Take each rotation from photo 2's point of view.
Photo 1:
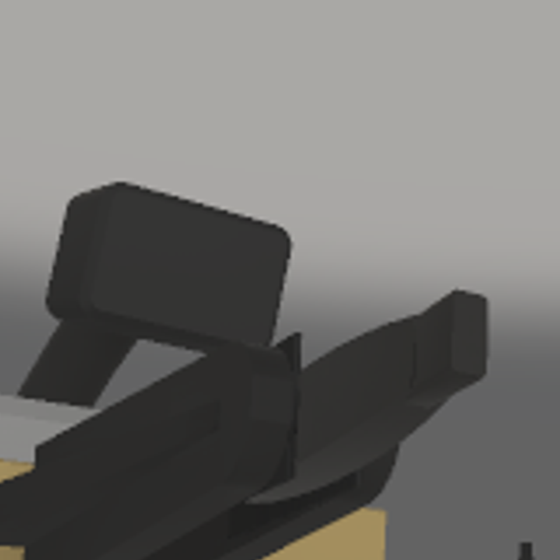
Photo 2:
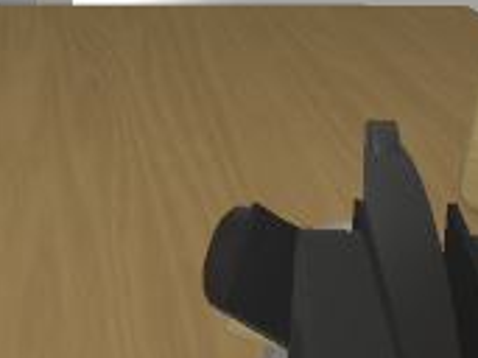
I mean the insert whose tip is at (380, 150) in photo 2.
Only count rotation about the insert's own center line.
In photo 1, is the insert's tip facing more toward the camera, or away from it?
toward
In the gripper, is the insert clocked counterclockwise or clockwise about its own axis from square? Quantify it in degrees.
2 degrees counterclockwise
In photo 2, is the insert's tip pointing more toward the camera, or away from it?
away
